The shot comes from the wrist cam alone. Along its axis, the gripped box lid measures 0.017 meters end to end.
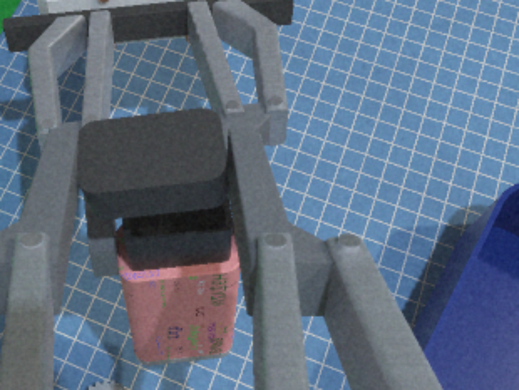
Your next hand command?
Swing the gripped box lid's back end 4.6° right and 5.6° farther from the camera, pivoting on its leading end. Shift the gripped box lid 0.46 cm right. Then push it straight on.
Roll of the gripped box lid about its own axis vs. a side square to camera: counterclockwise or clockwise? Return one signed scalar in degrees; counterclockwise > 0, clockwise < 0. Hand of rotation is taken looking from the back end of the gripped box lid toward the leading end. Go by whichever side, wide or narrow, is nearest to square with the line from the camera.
-9.5
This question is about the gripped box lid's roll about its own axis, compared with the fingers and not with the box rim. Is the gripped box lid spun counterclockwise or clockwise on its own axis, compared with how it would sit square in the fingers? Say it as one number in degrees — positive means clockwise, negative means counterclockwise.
-3.9
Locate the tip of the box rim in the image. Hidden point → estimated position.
[176, 212]
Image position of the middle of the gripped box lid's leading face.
[157, 179]
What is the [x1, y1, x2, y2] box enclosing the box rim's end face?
[120, 184, 234, 241]
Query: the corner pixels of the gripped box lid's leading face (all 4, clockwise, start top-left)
[88, 153], [222, 137], [231, 206], [90, 222]
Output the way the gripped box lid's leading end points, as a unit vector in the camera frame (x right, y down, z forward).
[0.12, 0.48, 0.87]
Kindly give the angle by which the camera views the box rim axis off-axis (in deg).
30.1°
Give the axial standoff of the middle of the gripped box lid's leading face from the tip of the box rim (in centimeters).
1.83 cm
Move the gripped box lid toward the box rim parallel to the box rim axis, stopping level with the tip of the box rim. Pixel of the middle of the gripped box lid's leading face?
[160, 212]
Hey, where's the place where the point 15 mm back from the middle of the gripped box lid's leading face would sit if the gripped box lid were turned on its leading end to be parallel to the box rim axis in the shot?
[155, 147]
